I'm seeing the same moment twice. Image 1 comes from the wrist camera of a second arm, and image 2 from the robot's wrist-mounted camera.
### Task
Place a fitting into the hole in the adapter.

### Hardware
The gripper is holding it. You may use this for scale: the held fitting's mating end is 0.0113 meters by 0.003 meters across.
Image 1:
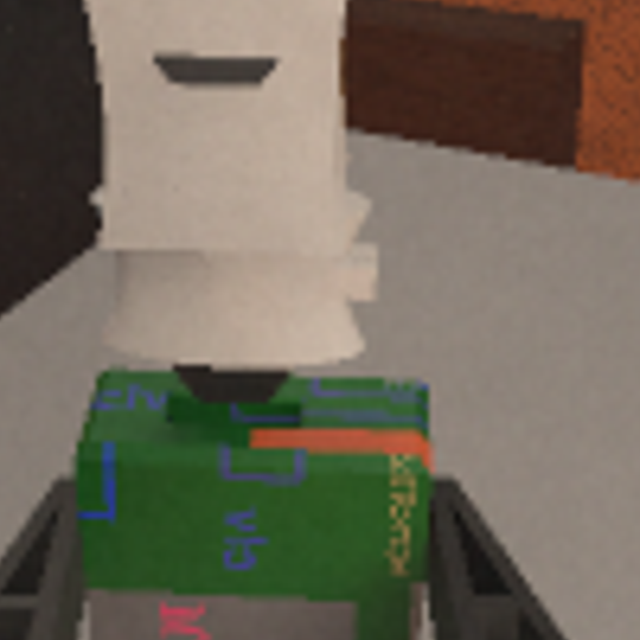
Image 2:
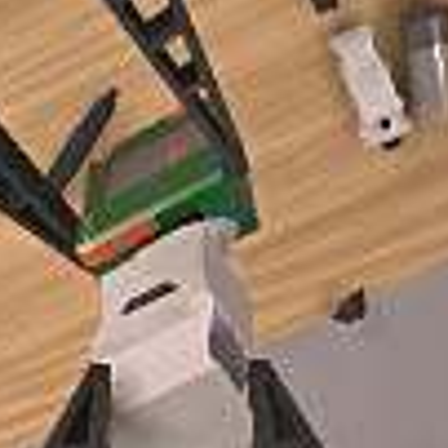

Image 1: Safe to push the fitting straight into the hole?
Yes. It's lined up and straight, so slide it straight in.

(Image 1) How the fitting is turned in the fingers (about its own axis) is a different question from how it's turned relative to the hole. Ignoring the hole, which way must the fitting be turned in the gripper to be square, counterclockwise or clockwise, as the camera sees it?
It must be turned clockwise in the gripper.

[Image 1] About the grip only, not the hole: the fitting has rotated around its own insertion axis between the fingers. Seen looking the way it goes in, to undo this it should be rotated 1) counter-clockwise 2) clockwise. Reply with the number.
2
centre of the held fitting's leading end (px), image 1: (233, 397)
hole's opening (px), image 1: (233, 409)
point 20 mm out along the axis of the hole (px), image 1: (230, 232)
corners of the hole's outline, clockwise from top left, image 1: (171, 394), (300, 398), (297, 426), (166, 421)
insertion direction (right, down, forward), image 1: [0.01, 0.85, 0.53]
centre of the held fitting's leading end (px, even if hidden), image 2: (176, 239)
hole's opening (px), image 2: (176, 235)
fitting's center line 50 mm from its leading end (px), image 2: (179, 381)
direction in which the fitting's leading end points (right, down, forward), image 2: [-0.02, -0.43, 0.90]
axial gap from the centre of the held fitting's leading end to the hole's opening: 1 mm
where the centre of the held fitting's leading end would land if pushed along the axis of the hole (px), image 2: (176, 236)
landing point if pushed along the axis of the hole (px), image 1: (234, 408)
